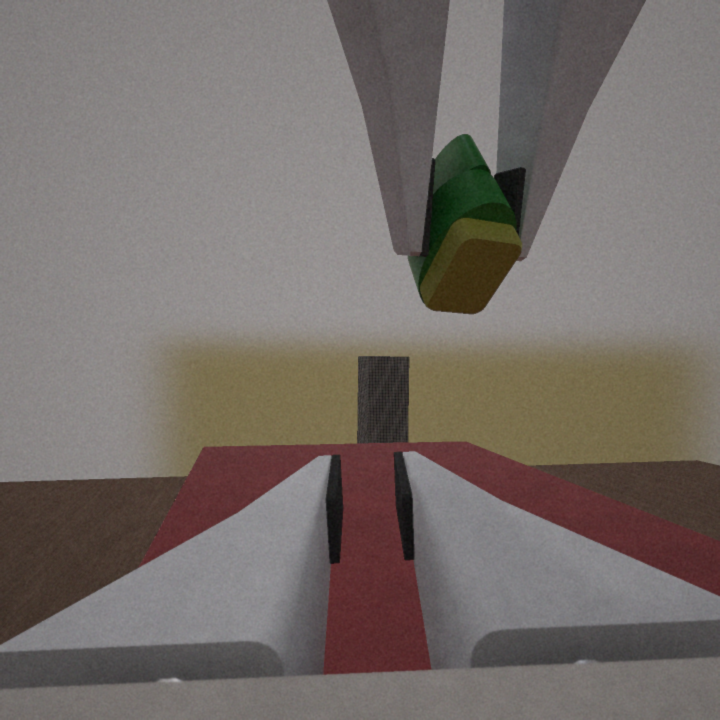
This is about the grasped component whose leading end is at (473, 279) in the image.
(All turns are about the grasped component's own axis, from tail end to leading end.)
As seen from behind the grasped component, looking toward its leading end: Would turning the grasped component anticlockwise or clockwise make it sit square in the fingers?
clockwise
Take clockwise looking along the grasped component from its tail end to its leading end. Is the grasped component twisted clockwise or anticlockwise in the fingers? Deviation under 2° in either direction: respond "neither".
anticlockwise
